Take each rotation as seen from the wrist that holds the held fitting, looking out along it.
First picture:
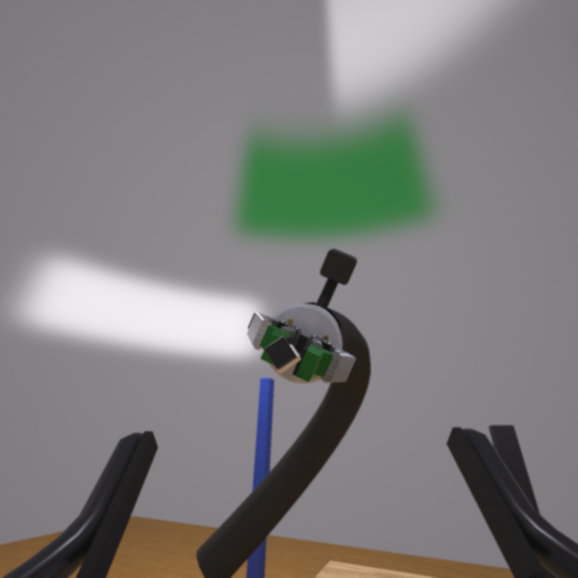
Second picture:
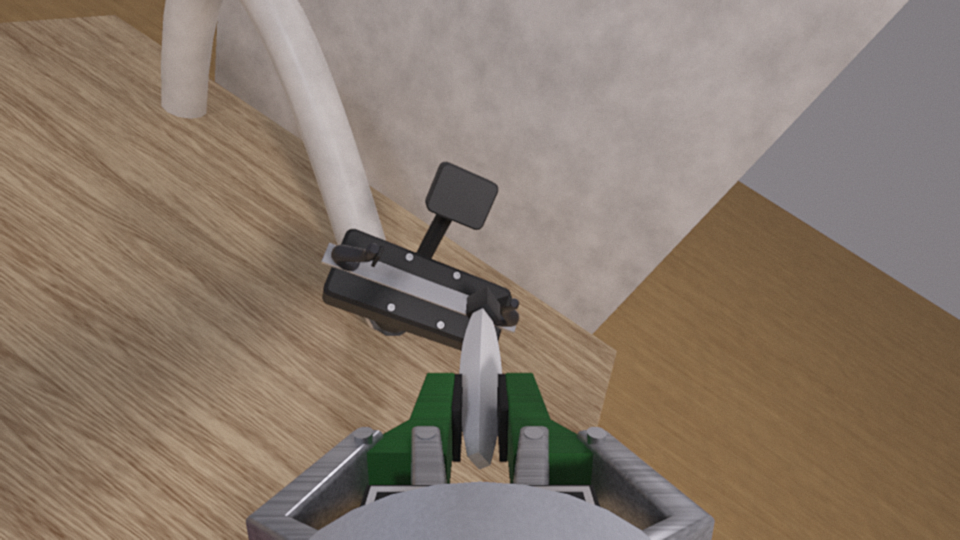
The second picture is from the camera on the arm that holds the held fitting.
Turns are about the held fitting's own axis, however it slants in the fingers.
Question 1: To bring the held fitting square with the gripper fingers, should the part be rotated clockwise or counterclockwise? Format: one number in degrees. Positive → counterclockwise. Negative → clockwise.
-32
